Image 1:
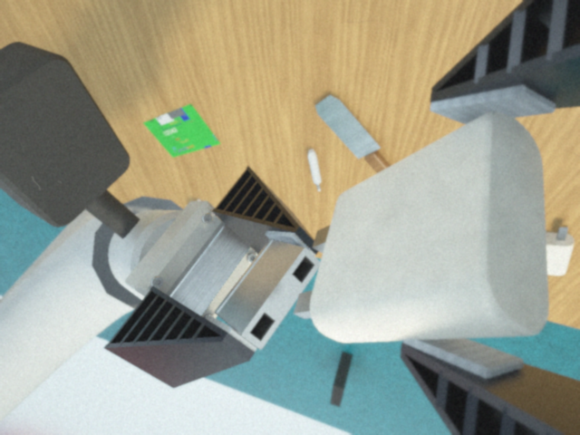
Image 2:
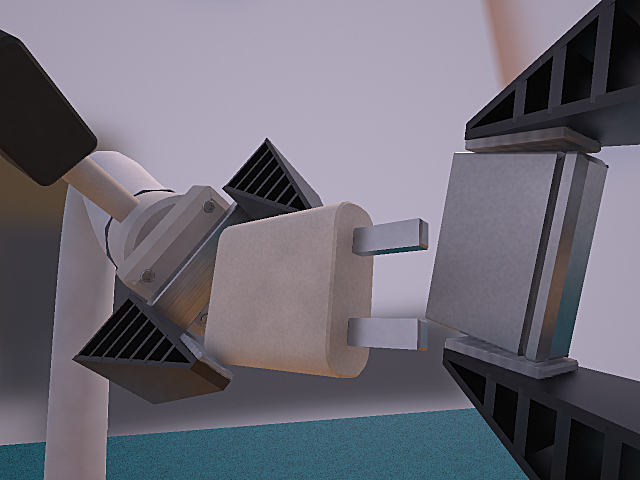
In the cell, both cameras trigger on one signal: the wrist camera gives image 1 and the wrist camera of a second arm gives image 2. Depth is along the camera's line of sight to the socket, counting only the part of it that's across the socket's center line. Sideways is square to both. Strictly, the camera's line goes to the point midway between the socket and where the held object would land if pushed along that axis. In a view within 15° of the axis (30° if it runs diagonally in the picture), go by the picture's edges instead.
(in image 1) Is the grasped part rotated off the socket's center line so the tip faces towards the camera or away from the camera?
away
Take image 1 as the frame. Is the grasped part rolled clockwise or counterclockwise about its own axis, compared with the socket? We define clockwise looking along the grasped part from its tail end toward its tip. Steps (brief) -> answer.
Across its tip, its midline runs from (298, 316) to (321, 233)
Matched to the socket, that would run from (290, 311) to (327, 238)
So it's rolled about 11° counterclockwise
So: counterclockwise
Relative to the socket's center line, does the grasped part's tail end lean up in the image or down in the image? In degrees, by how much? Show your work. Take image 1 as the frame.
Tip at (310, 272)
50 mm back along its center line: (443, 231)
If it were straight, that would be at (452, 325)
The difference has a component of 81.9 px up in the image
At about 4.85 px/mm, that's 81.9 / 4.85 = 16.9 mm
Its tail end leans asin(16.9 / 50) = 20° that way, so its tip points down in the image
So: up, 20°
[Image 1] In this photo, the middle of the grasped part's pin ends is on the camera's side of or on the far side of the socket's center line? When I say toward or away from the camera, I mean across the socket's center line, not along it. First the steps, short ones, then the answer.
Image 1: tip at (310, 272), socket at (283, 297)
Image 2: tip at (424, 282), socket at (453, 238)
Let g be the gap along the axis, d the offset away from image 1's camera, and s the offset downward in image 1
s ≈ -10.3 mm
In image 1 it looks 4.0 mm out along the axis: 0.58 g + 0.81 d + 0.06 s = 4.0
In image 2 it looks 3.9 mm out along the axis: 0.8 g - 0.59 d - 0.13 s = 3.9
Solving: g = 4.8 mm, d = 2.2 mm
So: far side
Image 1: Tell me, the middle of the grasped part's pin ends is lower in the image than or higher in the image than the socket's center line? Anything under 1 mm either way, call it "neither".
higher
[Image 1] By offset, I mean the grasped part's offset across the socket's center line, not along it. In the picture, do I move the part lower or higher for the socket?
Move it lower in the picture.
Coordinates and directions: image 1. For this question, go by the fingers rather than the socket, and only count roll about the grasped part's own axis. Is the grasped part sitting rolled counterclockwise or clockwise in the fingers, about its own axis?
clockwise
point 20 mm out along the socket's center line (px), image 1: (321, 316)
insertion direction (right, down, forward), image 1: [-0.53, -0.09, 0.84]
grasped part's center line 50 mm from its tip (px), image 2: (266, 290)
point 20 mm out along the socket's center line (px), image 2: (386, 225)
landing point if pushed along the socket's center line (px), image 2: (442, 288)
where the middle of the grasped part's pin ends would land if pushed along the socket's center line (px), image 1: (301, 269)
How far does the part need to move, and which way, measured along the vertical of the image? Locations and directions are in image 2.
10.5 mm toward the top
